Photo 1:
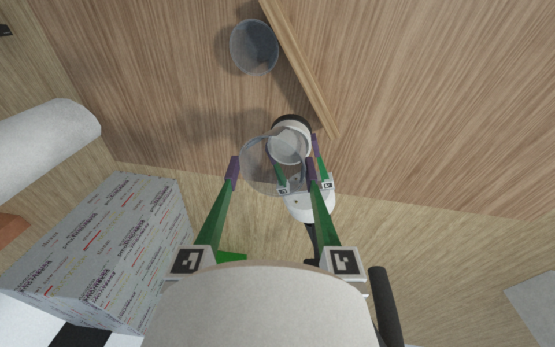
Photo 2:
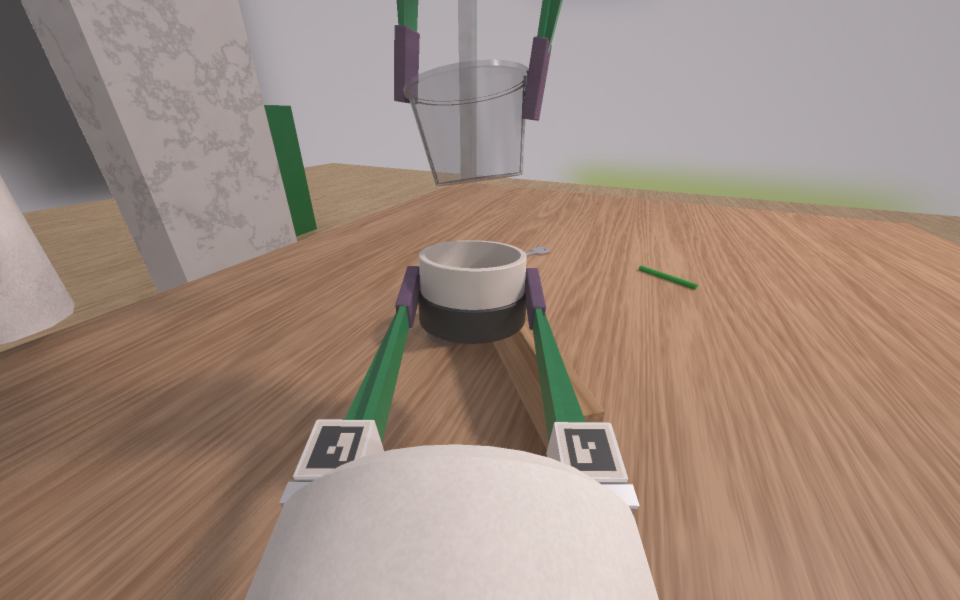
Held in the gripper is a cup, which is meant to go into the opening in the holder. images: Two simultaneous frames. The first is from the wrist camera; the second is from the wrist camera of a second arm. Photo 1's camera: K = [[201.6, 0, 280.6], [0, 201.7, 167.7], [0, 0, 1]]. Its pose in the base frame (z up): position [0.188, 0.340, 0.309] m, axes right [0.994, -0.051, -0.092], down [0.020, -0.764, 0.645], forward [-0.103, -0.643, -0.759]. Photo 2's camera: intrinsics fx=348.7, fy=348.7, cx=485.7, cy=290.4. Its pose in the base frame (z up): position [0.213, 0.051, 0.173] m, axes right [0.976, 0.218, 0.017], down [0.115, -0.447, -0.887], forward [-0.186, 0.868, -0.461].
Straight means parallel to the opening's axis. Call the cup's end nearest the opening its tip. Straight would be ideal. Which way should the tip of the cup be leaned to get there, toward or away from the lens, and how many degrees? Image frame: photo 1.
Toward the lens, 2°

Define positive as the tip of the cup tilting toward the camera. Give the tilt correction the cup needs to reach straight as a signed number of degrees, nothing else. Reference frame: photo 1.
2

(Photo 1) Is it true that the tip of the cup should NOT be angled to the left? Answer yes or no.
no

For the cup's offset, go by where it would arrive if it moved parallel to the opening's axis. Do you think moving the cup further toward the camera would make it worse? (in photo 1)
Yes

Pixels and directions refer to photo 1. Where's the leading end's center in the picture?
[284, 147]

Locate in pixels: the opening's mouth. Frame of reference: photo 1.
[288, 146]

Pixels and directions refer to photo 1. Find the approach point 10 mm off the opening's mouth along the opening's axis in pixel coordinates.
[288, 151]

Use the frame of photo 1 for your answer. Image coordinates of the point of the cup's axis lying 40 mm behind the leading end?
[271, 167]

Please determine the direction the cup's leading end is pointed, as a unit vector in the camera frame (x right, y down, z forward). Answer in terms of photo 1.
[0.28, -0.50, 0.82]

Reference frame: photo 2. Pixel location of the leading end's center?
[479, 180]

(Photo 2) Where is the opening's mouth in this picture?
[473, 253]

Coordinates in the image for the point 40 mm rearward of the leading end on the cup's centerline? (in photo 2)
[468, 91]

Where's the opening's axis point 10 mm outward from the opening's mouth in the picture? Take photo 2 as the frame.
[473, 232]

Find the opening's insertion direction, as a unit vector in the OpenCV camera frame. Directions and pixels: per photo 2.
[-0.02, 0.93, 0.38]

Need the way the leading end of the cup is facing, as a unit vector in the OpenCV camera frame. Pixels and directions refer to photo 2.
[0.13, 0.95, 0.28]

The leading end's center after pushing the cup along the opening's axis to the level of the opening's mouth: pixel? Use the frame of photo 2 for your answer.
[478, 244]

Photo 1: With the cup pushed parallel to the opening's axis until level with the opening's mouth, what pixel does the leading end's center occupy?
[287, 133]

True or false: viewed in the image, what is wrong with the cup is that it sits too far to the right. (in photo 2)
True

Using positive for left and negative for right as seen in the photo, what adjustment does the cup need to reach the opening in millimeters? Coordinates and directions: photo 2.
+3 mm
